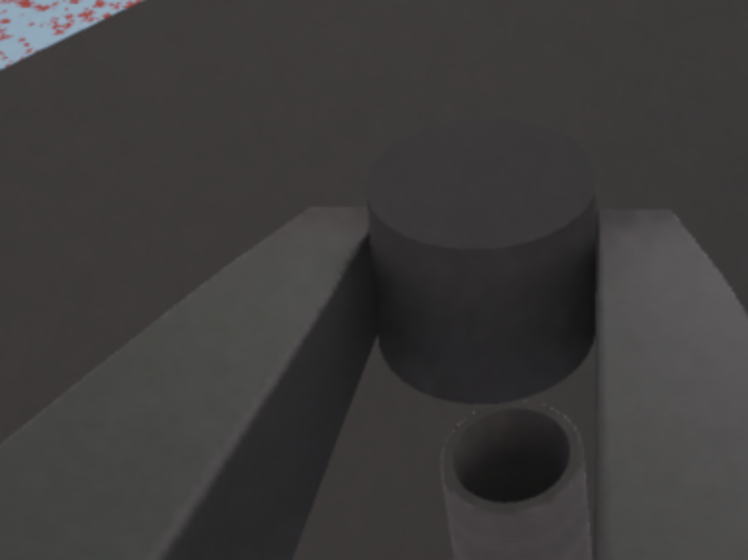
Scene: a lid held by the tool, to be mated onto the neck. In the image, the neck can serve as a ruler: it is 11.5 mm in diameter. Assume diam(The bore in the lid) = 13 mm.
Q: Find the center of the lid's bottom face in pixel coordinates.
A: [487, 329]
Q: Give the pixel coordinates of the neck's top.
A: [511, 453]
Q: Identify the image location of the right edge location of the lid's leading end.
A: [594, 318]
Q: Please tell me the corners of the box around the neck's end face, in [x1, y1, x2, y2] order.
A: [439, 399, 583, 513]
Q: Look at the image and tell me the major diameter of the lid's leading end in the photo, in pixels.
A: 217 px
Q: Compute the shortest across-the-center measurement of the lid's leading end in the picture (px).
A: 144 px
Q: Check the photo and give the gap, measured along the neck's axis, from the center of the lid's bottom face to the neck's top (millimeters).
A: 11 mm
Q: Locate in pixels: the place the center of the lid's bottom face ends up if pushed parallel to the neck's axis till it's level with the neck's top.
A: [499, 427]
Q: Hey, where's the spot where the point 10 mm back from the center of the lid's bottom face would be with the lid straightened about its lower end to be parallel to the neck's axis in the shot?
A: [475, 228]
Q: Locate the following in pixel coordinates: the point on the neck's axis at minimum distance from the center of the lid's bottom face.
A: [499, 354]
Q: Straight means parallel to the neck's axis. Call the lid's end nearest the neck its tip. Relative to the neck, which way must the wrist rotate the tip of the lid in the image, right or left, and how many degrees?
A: Right, 3.7 degrees
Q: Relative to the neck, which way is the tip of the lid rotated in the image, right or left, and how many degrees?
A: Left, 3.7 degrees
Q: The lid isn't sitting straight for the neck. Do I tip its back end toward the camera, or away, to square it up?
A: Toward
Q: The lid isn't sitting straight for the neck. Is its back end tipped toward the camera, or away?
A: Away
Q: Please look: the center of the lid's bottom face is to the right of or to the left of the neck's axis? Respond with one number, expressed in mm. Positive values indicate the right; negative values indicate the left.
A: -1
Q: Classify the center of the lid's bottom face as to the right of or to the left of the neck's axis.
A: left
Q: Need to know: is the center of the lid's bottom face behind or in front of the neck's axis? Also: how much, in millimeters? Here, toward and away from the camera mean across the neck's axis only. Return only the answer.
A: behind, 3 mm
